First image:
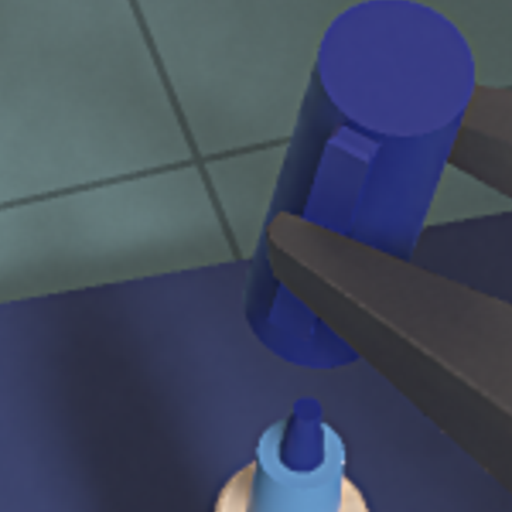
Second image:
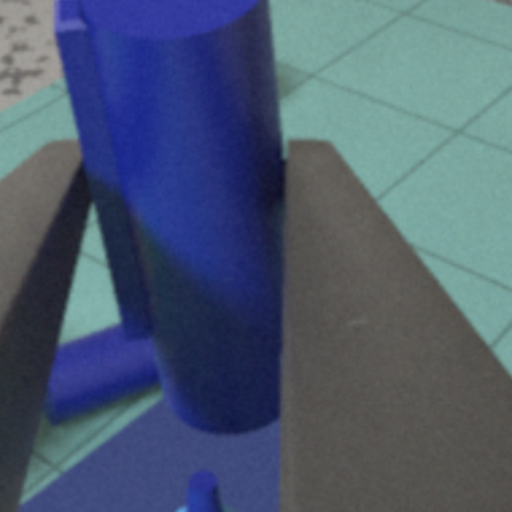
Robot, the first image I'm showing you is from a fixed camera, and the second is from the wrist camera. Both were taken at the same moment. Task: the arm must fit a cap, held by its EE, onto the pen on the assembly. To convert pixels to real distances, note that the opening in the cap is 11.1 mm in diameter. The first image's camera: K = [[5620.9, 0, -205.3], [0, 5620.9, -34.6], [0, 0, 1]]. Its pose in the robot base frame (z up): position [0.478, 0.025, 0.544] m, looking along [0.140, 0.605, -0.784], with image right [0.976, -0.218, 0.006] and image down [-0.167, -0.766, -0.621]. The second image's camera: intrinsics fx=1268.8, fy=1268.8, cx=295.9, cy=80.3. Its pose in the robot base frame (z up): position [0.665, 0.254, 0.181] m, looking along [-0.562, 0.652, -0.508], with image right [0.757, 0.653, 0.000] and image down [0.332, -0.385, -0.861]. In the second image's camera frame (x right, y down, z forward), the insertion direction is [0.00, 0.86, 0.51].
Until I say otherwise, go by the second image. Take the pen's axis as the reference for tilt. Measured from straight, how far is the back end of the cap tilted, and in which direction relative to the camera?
7.6°, toward the camera
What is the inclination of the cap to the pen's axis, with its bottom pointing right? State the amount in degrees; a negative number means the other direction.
4.5
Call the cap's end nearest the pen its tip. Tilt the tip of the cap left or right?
Left
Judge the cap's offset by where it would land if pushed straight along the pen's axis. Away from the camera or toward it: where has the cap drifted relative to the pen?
Away from it
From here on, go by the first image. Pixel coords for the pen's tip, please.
(307, 409)
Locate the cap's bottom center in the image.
(315, 304)
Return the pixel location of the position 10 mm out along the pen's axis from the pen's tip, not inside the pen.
(315, 351)
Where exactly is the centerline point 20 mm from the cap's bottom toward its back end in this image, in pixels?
(348, 208)
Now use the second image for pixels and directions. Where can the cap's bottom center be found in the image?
(233, 376)
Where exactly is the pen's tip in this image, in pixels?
(202, 481)
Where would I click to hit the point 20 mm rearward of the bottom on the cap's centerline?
(212, 235)
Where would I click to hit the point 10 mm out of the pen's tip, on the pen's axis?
(198, 410)
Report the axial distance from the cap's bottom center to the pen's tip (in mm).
12.1
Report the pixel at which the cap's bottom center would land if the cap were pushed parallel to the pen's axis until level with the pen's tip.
(236, 462)
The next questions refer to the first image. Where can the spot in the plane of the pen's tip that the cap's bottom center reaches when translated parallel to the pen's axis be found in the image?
(305, 373)
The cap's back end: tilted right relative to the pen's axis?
yes
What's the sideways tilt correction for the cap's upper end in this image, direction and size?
Left, 5.3°
